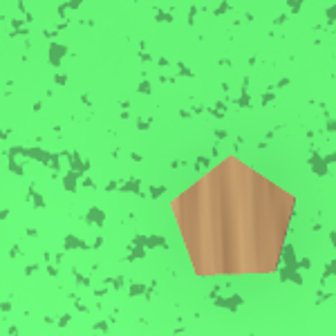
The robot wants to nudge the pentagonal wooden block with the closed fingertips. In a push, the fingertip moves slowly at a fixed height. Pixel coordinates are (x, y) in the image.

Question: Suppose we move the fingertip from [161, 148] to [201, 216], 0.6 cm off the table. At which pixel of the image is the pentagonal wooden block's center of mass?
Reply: [235, 221]

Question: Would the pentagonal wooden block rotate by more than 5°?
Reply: Yes.
